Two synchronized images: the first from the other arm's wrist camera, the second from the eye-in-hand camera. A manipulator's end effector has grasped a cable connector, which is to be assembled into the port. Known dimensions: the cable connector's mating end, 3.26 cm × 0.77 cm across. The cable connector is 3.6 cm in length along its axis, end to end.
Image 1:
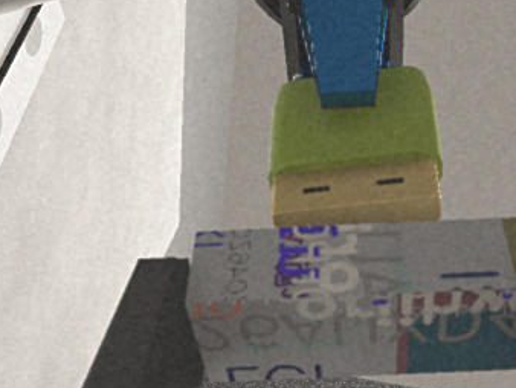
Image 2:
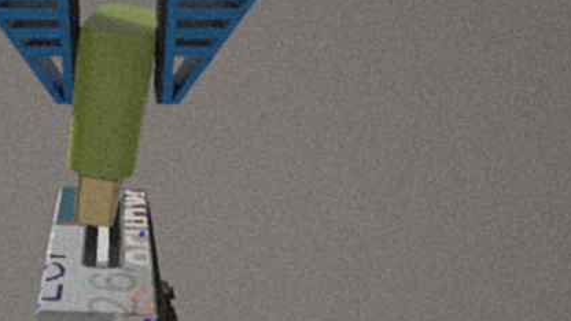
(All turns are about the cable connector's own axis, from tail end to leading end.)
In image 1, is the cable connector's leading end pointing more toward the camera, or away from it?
toward
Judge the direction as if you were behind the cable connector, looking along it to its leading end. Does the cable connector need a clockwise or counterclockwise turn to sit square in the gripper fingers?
counterclockwise
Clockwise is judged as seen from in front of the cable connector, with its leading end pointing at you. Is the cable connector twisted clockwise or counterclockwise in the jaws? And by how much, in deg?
6° counterclockwise
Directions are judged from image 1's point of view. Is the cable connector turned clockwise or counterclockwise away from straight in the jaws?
counterclockwise
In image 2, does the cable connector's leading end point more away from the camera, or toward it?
away
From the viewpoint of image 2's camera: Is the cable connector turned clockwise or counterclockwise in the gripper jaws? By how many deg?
6° clockwise
